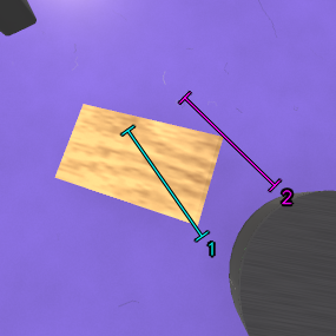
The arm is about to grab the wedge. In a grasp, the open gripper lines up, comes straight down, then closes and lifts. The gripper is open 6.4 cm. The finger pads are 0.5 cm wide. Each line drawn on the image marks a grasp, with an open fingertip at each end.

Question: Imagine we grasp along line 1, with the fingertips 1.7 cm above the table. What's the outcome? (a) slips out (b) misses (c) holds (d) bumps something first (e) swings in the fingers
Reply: a
